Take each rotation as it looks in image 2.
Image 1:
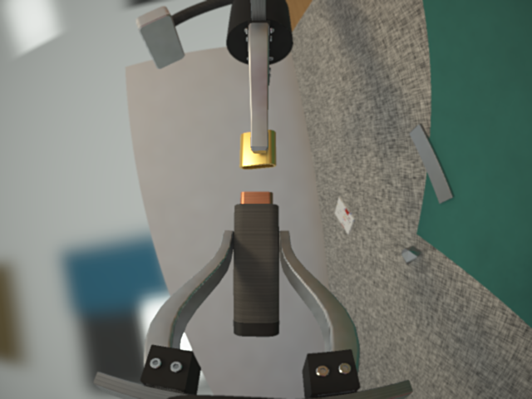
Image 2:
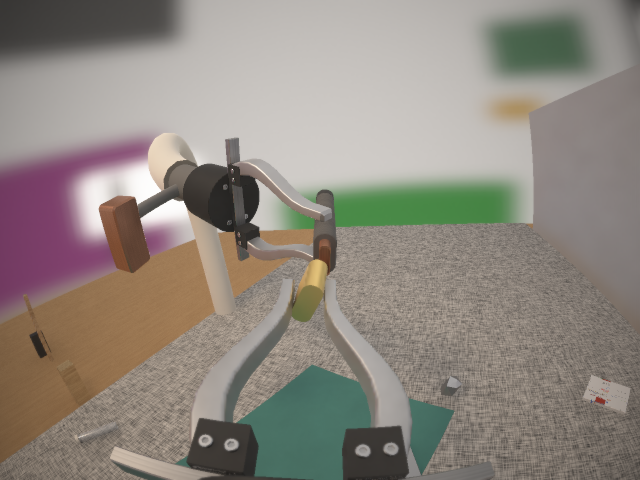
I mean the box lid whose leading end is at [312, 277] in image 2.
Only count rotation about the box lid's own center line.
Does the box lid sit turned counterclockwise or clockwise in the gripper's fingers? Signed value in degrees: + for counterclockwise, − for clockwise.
-22
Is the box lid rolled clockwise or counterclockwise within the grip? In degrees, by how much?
22° clockwise
